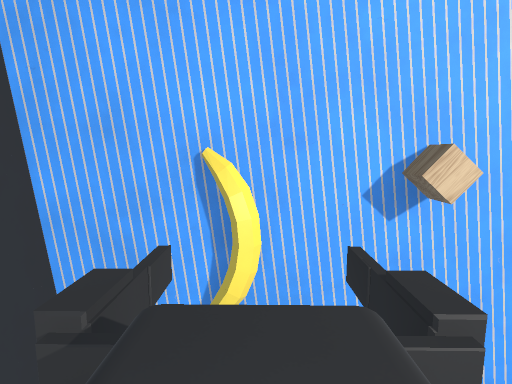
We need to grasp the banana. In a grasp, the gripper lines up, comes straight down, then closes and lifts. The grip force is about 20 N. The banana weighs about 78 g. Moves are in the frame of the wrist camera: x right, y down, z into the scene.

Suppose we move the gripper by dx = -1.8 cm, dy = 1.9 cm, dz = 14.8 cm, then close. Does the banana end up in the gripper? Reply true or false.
true

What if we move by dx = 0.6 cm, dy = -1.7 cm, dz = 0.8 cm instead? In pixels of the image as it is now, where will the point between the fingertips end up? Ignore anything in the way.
[269, 228]

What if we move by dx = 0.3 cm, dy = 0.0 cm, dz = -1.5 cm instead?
[265, 270]
